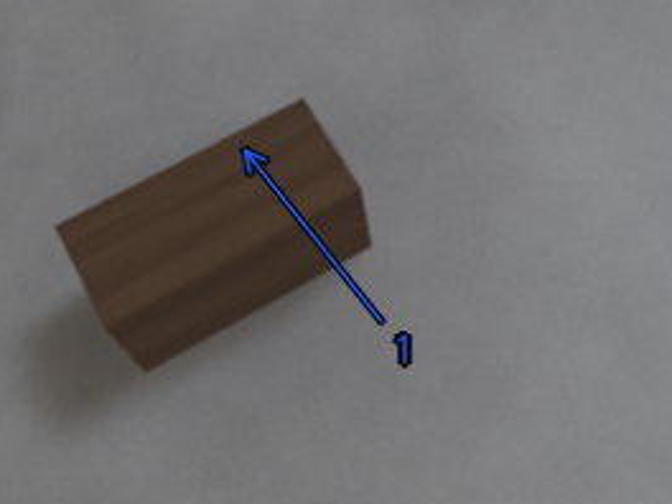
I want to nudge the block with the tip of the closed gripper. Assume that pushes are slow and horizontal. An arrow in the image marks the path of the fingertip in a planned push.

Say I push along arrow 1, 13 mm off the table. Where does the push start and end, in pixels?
From (381, 321) to (245, 150)

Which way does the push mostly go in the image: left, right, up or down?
up

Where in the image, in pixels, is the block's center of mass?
(223, 237)

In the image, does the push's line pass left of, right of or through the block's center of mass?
Right of it

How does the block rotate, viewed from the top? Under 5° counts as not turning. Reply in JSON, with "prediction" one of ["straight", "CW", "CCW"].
{"prediction": "CCW"}
